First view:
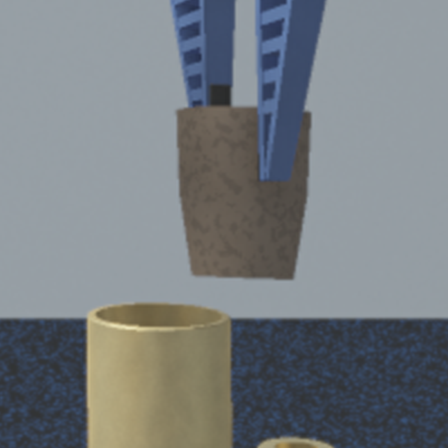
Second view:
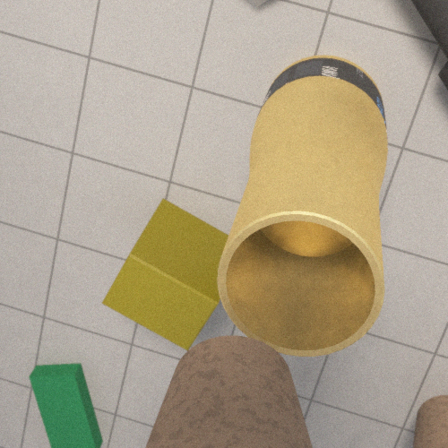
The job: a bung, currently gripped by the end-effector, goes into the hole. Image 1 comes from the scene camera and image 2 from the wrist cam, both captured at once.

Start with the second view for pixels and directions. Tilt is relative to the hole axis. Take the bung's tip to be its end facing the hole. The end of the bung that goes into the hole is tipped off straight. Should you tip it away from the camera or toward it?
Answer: away
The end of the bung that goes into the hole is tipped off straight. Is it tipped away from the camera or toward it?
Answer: toward
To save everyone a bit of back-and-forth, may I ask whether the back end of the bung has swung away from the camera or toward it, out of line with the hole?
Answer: Away
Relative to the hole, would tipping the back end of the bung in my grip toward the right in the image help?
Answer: No
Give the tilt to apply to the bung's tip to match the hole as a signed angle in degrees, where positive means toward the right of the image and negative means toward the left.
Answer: +8°
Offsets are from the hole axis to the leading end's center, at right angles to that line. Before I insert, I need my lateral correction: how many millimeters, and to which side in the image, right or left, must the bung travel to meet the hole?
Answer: 9 mm, right
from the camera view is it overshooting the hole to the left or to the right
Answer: to the left
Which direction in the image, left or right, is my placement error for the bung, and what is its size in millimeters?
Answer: Left, 9 mm
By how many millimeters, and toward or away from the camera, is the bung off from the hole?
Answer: 17 mm away from the camera.
